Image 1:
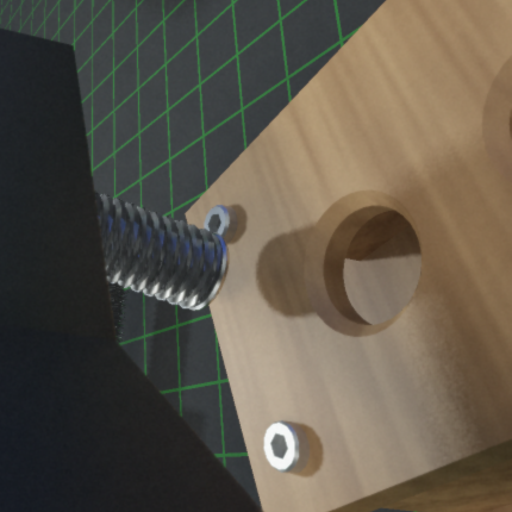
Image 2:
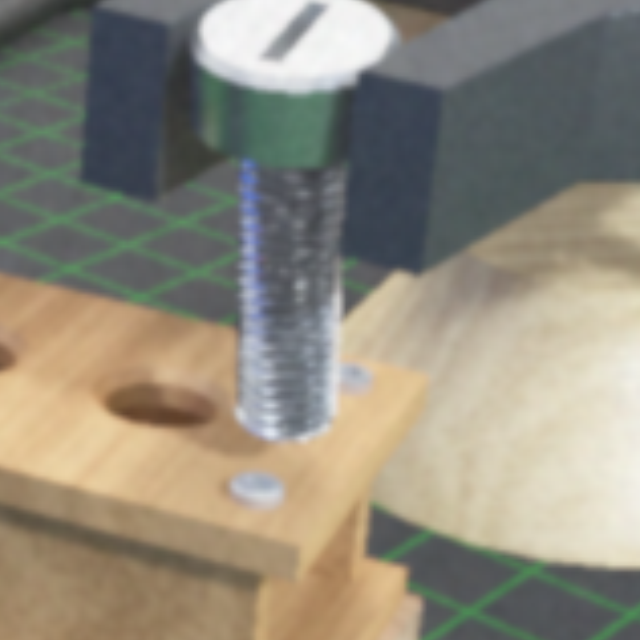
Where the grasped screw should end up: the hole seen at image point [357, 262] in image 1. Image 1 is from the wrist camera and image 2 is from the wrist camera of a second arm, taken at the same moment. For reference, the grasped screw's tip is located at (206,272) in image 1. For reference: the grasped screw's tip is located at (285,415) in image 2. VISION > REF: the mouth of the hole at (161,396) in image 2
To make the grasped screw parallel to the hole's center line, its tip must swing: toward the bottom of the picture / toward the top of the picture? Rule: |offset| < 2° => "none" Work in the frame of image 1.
Up
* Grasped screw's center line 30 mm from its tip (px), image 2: (293,78)
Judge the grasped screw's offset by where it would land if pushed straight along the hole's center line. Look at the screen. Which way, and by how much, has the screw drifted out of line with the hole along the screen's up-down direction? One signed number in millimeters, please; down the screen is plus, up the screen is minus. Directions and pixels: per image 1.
+3.3 mm
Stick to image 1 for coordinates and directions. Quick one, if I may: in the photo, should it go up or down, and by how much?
Up, 3.3 mm
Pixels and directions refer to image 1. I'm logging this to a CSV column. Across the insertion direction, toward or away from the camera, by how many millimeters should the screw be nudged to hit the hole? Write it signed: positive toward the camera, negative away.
13.5
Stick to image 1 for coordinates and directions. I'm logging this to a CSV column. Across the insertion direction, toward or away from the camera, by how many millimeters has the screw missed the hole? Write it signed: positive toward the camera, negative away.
-13.5
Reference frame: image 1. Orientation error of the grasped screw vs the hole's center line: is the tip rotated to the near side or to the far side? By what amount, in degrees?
Near side, 6°
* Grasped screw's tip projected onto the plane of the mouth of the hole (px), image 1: (243,279)
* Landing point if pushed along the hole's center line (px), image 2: (281,461)
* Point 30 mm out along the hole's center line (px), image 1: (4,193)
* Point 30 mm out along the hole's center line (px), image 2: (187,53)
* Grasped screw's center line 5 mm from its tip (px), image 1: (159,256)
